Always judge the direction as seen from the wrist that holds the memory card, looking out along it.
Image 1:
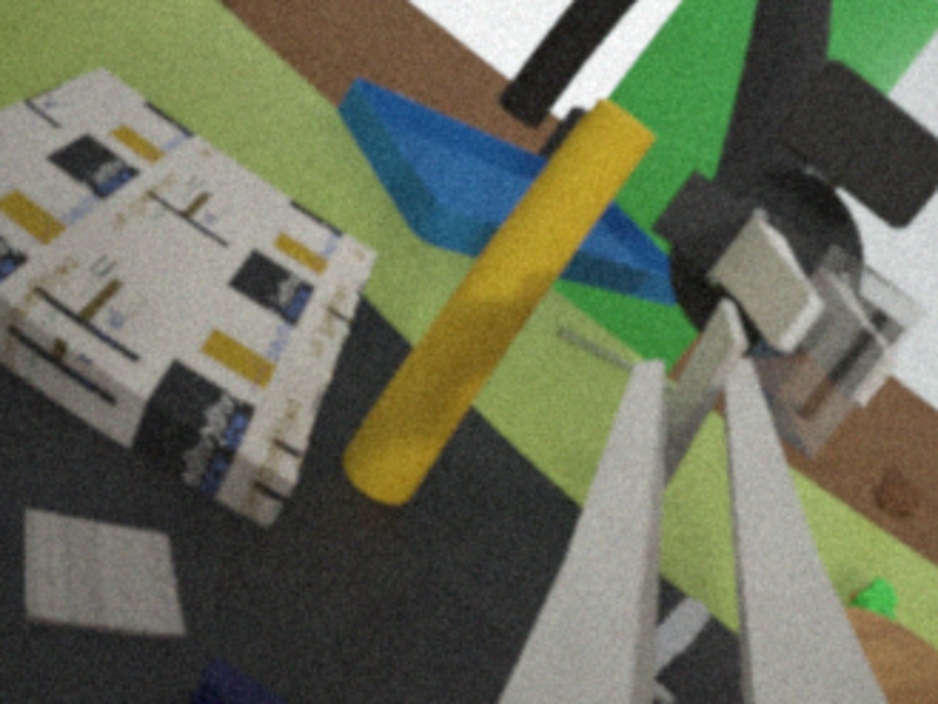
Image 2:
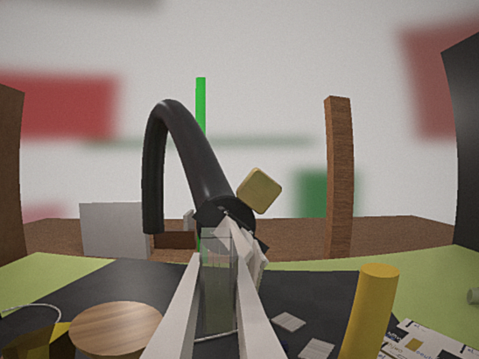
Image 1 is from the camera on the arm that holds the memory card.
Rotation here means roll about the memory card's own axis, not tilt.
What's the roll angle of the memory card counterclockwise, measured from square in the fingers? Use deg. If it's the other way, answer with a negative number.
-30
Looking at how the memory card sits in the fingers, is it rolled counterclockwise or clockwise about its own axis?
Clockwise
